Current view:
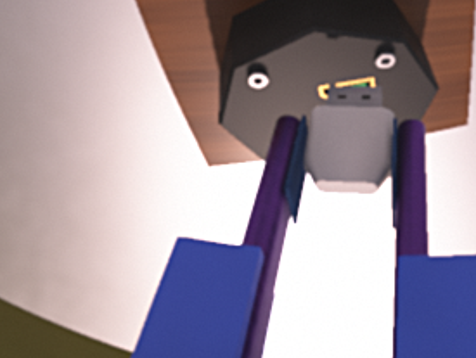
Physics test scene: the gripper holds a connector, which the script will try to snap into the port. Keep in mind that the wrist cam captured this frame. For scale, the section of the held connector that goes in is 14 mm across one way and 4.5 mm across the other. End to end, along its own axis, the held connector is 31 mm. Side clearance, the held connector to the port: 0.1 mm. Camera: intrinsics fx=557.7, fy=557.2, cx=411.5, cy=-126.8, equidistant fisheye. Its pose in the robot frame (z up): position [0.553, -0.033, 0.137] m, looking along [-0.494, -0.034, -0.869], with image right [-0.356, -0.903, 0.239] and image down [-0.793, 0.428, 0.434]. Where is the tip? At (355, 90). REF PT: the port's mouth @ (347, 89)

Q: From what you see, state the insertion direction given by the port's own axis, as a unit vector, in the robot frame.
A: [0.00, 0.00, -1.00]
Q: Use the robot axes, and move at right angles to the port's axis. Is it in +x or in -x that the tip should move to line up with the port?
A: -x
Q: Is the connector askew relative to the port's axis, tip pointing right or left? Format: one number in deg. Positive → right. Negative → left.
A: +14
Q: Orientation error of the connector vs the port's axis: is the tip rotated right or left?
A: right
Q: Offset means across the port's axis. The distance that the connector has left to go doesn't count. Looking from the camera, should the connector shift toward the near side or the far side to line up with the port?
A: Far side
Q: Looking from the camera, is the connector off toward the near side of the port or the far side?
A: Near side
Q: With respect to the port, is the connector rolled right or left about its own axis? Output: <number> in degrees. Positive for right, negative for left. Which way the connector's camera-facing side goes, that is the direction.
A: +1
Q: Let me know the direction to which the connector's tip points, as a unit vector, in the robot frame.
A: [-0.09, -0.22, -0.97]
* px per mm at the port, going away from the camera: 2.3
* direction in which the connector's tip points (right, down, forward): [0.00, -0.45, 0.90]
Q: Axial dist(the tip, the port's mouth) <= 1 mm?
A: no
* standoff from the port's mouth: 8.5 mm
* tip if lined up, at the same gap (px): (352, 111)
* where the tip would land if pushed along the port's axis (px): (350, 68)
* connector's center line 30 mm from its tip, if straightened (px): (377, 182)
